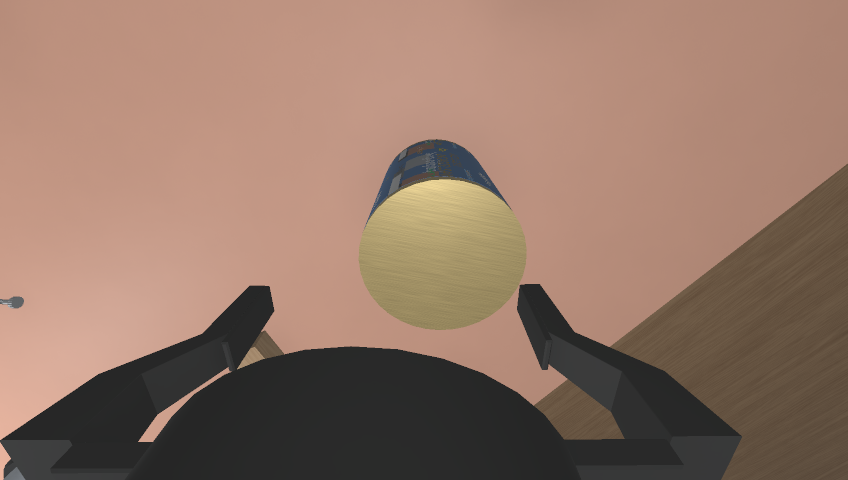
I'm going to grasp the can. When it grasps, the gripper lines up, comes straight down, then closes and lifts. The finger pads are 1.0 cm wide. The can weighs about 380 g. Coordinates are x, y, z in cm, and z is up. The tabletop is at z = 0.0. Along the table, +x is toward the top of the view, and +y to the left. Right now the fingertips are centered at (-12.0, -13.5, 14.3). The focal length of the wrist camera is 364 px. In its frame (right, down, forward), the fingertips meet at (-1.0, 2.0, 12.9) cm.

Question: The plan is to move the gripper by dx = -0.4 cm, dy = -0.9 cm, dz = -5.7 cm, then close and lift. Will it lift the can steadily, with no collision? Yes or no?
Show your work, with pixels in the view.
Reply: Open fingertips: (334, 243) and (507, 243)
Their height above the table: 8.7 cm
Way in: a finger hits the can at (523, 254).
Answer: No
